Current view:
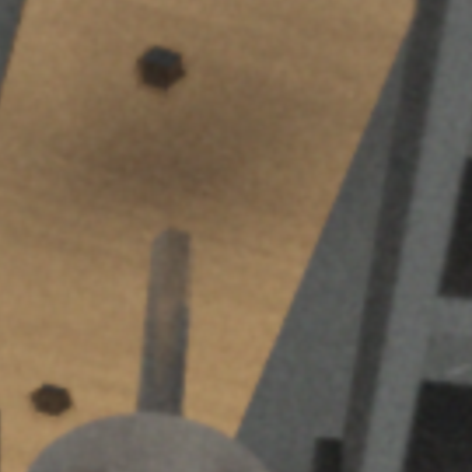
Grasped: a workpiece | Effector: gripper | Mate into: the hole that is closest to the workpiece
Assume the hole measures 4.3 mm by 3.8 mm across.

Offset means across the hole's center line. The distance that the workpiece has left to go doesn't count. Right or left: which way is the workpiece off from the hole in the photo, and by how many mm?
Right, 2.0 mm
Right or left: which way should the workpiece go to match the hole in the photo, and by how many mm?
Left, 2.0 mm
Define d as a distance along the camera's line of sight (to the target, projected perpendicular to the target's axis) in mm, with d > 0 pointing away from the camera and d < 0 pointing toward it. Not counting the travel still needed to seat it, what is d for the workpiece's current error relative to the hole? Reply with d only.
8.8
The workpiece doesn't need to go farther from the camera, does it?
No, it doesn't.
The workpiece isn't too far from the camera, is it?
Yes, it is.
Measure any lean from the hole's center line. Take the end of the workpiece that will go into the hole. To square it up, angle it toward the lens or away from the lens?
Toward the lens
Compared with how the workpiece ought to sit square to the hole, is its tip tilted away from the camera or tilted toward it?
Away from the camera
